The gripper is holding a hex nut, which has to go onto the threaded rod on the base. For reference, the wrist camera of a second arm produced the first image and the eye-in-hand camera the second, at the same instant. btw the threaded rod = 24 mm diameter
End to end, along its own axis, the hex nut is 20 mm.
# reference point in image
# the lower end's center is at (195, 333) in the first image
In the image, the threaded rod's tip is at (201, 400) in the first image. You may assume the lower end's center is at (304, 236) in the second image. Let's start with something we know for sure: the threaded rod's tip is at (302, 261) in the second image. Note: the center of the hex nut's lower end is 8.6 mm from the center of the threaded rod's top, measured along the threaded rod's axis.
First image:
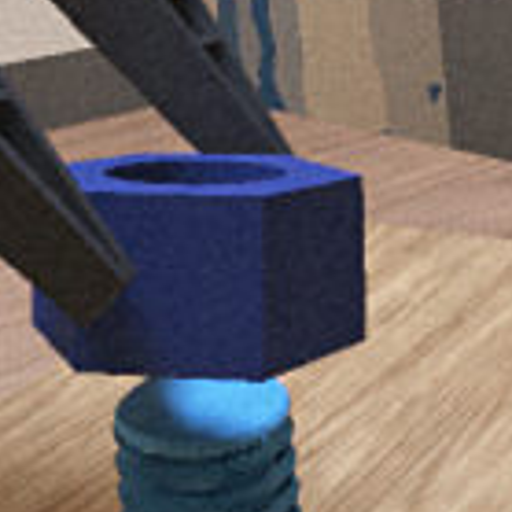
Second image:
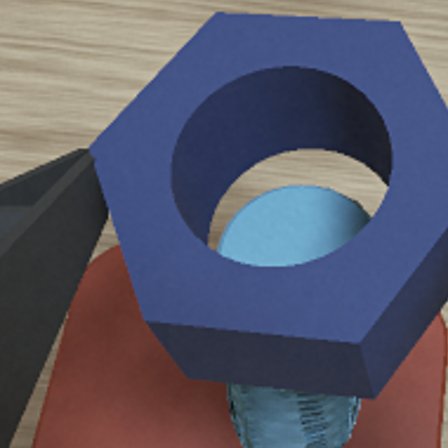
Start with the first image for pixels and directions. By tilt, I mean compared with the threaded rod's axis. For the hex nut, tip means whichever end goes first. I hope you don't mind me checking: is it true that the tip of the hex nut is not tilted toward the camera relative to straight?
No
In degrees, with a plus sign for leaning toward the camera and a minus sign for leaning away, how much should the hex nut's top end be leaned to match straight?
+7.3°
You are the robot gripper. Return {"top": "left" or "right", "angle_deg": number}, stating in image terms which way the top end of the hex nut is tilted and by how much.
{"top": "right", "angle_deg": 5.3}
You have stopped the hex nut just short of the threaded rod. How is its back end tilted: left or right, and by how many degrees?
Right, 5.3°
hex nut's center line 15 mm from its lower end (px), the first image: (195, 213)
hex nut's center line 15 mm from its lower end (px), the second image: (287, 183)
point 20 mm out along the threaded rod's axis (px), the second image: (307, 196)
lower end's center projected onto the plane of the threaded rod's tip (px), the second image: (302, 262)
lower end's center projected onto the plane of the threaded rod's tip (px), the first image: (201, 400)
